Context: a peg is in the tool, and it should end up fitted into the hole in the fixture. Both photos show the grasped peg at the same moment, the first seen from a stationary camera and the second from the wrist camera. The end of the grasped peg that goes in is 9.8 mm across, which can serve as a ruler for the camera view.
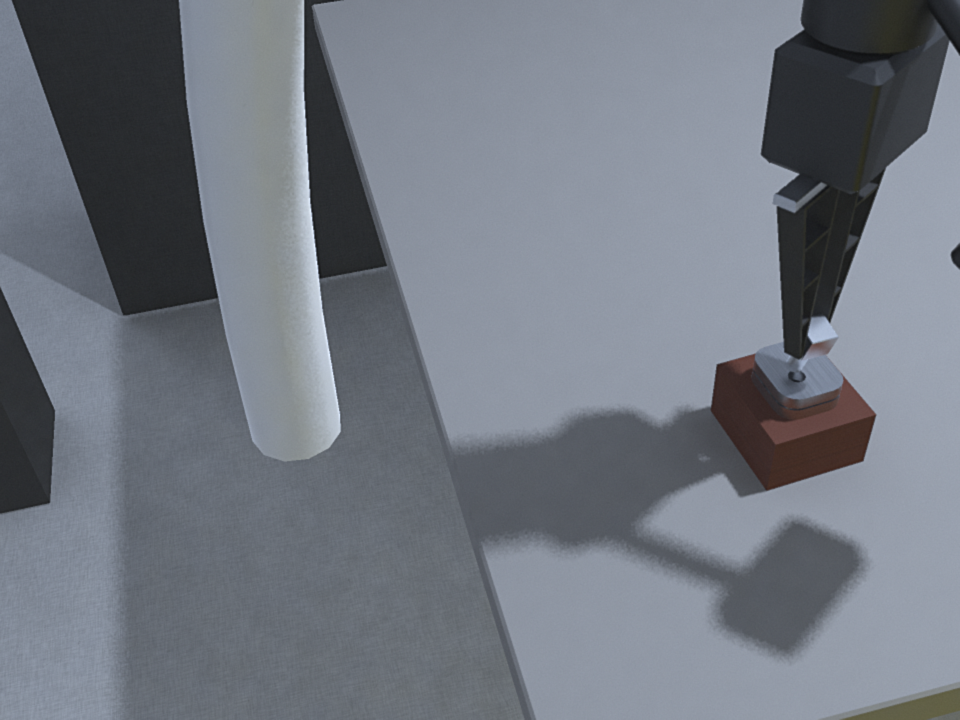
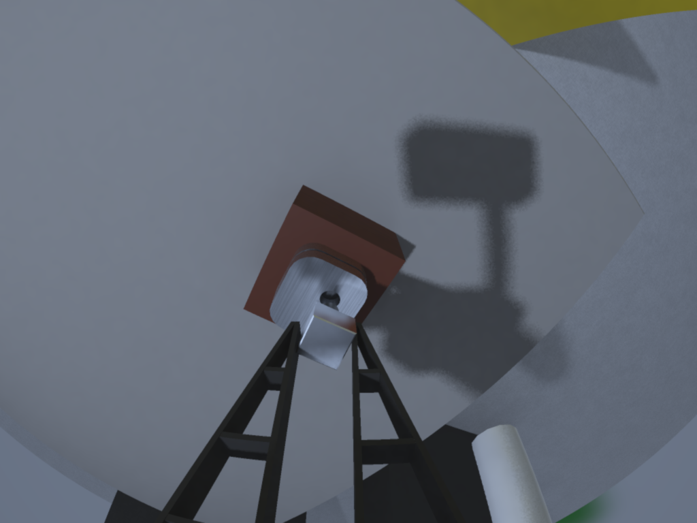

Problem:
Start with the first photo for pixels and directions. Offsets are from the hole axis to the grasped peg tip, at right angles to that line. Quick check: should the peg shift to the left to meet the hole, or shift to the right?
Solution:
It should shift to the right.

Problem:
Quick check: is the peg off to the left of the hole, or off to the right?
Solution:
It's off to the left.

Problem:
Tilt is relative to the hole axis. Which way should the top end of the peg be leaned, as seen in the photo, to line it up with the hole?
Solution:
Left

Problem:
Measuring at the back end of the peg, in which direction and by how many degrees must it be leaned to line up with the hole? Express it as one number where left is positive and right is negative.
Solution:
+14°

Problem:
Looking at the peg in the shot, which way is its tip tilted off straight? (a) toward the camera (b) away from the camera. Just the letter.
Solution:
b

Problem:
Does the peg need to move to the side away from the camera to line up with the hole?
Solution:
No
